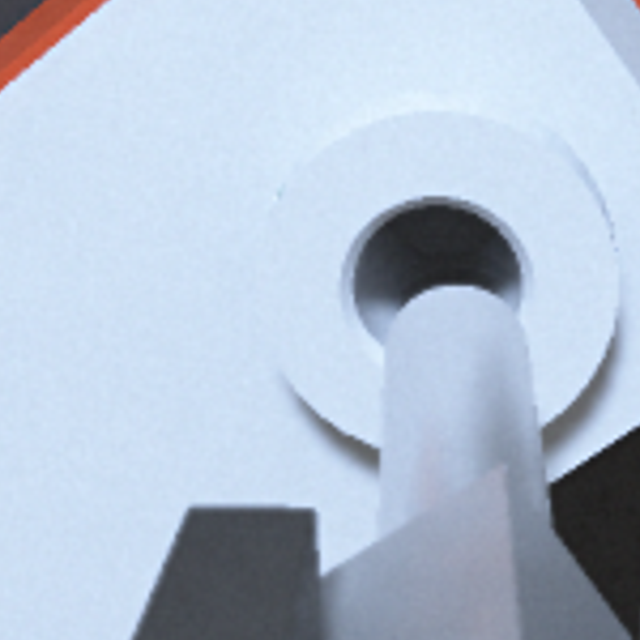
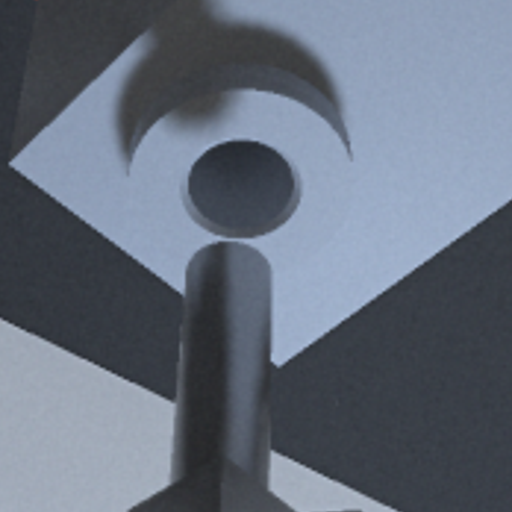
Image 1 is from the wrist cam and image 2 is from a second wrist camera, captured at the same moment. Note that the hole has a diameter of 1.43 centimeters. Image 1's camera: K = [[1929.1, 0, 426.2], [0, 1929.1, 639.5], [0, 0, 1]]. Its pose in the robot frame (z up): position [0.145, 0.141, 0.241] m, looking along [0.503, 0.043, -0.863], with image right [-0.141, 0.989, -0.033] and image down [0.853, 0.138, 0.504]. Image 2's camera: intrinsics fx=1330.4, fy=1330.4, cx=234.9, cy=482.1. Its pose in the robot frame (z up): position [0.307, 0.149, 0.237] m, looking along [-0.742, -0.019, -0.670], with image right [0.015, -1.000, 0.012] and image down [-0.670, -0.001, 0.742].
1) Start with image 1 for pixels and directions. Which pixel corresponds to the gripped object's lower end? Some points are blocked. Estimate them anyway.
(456, 349)
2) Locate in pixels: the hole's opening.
(437, 292)
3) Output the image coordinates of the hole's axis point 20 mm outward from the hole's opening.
(429, 385)
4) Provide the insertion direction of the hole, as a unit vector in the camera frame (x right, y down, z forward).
[0.03, -0.50, 0.86]
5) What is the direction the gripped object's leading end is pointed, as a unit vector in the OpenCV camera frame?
[-0.01, -0.50, 0.86]
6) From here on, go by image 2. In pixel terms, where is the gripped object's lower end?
(229, 271)
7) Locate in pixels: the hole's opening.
(241, 189)
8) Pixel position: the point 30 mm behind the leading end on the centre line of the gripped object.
(221, 442)
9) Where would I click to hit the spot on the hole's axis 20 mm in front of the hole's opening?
(243, 285)
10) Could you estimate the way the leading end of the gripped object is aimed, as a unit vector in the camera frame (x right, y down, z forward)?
[0.03, -0.75, 0.67]
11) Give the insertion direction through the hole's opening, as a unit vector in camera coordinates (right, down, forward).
[-0.01, -0.74, 0.67]
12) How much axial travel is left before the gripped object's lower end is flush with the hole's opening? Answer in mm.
15.5 mm
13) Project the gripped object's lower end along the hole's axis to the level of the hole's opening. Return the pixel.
(228, 198)
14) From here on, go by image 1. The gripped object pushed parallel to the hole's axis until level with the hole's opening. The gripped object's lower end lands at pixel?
(459, 280)
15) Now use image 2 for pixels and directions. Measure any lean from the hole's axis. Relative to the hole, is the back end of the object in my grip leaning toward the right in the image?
No
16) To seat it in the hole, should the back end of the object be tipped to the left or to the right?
right
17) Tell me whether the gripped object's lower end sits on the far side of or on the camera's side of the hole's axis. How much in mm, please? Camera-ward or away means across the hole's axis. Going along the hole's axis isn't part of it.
far side, 1.3 mm
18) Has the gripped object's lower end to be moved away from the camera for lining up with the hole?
no
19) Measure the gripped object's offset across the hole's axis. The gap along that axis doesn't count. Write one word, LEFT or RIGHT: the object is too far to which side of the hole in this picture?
LEFT
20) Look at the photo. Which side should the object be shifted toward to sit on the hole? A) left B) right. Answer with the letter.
B
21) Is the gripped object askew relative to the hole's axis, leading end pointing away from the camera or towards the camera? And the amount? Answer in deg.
0°
